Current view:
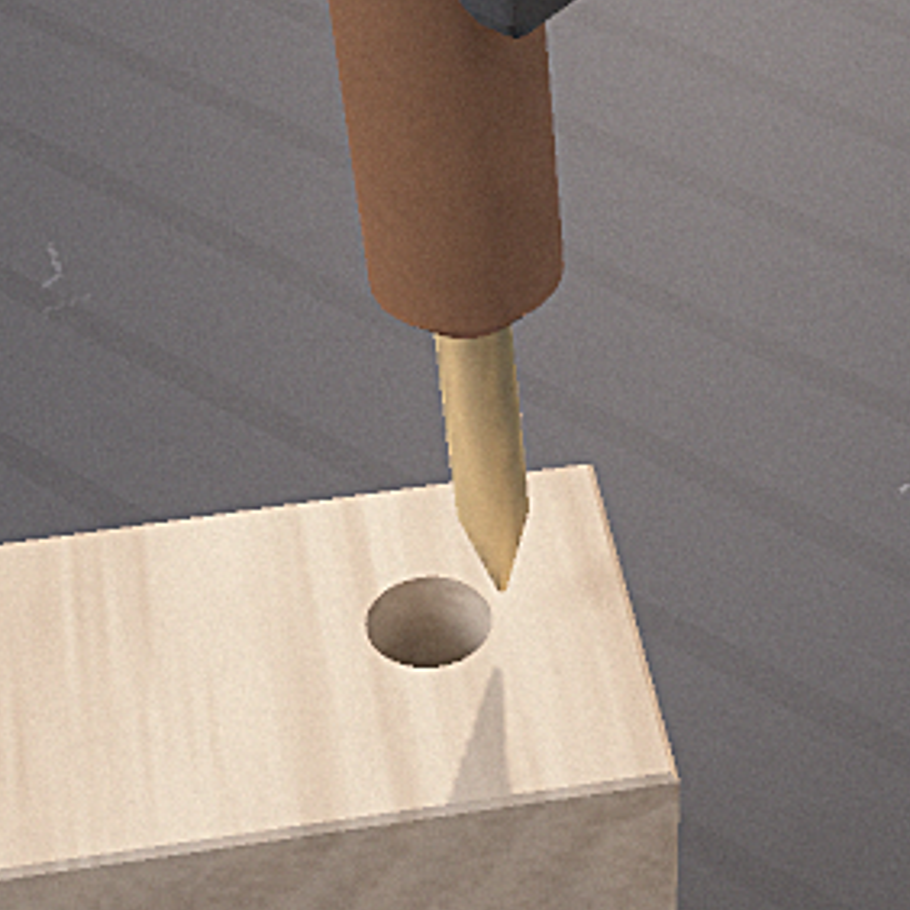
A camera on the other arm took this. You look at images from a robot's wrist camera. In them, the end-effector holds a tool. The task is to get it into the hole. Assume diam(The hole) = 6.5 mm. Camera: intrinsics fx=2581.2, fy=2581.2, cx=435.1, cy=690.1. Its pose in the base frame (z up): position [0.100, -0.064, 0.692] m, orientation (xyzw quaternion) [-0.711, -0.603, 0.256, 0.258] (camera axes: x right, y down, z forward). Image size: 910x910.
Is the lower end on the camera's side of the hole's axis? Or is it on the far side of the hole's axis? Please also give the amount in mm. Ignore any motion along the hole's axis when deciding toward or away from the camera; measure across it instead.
far side, 0.1 mm
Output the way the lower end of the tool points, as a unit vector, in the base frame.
[0.03, 0.04, -1.00]
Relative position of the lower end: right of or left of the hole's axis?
right
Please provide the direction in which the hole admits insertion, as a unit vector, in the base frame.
[0.00, 0.00, -1.00]
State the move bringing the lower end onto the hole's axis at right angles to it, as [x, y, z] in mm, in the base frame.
[-0.3, -3.8, 0.0]
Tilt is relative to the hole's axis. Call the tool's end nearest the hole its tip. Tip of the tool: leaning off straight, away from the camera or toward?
Toward
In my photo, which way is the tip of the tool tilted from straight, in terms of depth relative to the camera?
Toward the camera
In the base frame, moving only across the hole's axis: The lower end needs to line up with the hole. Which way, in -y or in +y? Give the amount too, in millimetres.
-y, 3.8 mm
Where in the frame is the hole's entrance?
x=428, y=621
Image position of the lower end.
x=501, y=588
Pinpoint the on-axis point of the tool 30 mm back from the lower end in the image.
x=444, y=73
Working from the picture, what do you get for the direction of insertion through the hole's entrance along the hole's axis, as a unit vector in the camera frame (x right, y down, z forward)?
[0.05, 0.67, 0.74]
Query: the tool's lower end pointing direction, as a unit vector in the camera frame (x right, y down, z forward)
[0.10, 0.69, 0.72]
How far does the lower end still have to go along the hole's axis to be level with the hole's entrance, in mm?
1.9 mm
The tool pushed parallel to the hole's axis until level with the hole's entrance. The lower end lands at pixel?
x=503, y=615
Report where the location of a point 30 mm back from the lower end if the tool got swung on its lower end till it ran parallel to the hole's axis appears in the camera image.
x=477, y=81
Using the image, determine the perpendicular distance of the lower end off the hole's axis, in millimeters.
3.8 mm
